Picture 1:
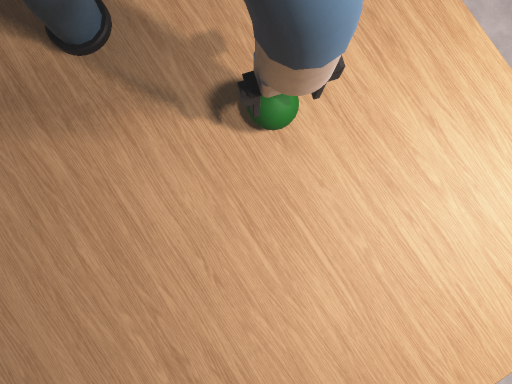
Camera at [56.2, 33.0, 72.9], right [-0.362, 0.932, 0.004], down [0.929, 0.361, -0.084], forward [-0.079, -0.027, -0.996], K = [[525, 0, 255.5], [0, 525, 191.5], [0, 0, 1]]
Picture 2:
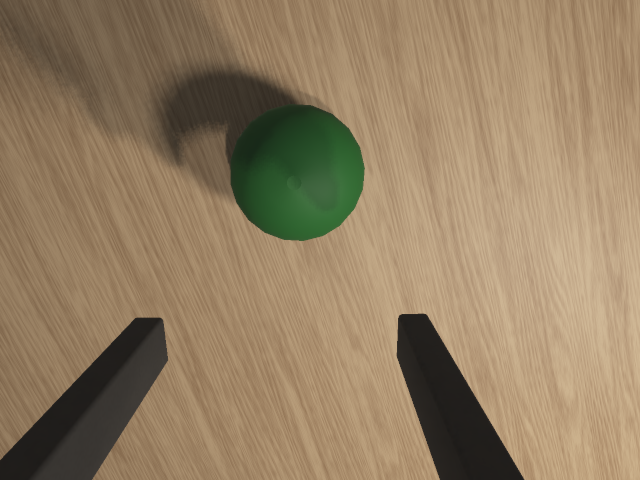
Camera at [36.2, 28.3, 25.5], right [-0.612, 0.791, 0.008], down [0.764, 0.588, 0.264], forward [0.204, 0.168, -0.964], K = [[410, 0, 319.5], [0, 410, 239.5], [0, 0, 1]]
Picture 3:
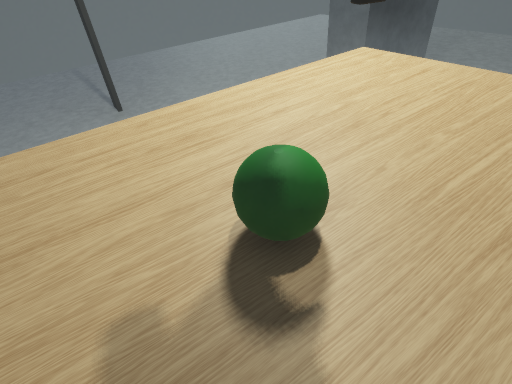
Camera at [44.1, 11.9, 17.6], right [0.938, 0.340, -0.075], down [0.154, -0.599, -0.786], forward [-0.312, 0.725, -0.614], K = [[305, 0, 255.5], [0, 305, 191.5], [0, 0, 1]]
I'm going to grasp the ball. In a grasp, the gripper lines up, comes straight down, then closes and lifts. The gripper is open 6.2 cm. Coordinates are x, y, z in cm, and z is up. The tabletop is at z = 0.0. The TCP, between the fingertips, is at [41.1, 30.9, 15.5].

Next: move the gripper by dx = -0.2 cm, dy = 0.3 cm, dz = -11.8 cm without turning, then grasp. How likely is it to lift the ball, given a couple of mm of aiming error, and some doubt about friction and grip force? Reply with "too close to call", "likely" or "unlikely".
unlikely

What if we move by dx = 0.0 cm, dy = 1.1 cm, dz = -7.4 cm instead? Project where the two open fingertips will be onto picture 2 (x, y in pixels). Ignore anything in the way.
[246, 270] and [384, 268]
